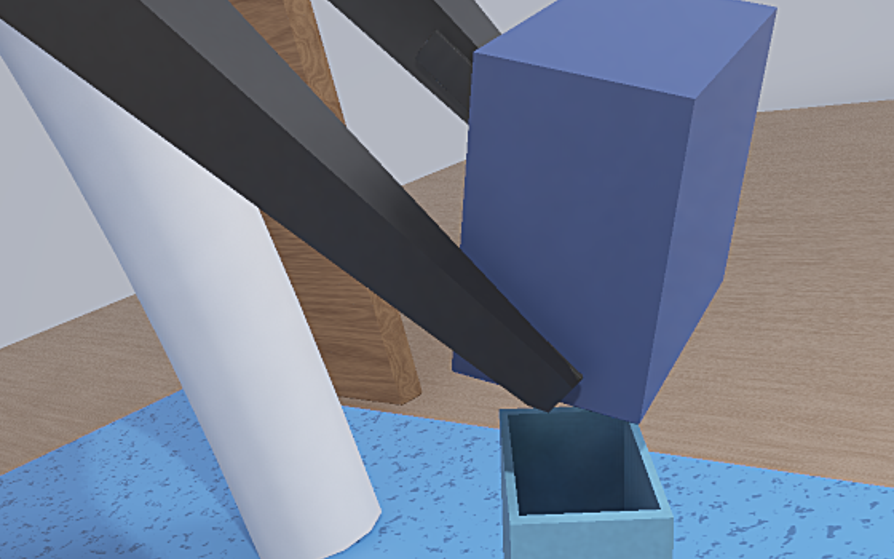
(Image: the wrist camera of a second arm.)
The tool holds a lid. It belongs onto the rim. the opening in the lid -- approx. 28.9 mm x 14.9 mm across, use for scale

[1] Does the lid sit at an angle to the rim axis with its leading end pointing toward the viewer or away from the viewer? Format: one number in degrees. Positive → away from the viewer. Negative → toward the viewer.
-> 12
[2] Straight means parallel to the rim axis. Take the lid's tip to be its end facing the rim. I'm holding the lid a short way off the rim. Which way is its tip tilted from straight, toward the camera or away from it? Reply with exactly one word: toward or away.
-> away
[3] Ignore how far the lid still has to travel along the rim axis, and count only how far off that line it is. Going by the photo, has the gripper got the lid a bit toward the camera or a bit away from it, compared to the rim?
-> A bit away from the camera, 7.3 mm.
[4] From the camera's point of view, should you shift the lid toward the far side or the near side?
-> The near side
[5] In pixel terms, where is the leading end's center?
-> (598, 324)
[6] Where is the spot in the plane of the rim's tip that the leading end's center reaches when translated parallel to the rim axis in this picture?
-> (598, 430)
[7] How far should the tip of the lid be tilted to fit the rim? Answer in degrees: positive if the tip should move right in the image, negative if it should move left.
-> +7°
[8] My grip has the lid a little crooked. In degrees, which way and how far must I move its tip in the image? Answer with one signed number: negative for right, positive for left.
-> -7°
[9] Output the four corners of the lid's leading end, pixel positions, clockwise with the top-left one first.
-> (567, 243), (722, 282), (639, 427), (451, 373)
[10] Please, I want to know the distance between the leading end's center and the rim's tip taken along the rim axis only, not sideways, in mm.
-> 11.5 mm
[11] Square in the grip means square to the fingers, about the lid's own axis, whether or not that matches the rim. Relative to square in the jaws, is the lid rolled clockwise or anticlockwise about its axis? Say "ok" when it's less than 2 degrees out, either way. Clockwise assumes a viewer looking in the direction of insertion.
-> ok
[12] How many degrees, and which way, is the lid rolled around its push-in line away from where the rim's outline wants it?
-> 24° clockwise.
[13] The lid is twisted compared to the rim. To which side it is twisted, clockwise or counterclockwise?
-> Clockwise
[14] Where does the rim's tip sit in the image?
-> (577, 457)
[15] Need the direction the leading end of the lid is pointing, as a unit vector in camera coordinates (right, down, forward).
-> [-0.09, 0.84, 0.53]
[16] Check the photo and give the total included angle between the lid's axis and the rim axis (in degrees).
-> 14 degrees
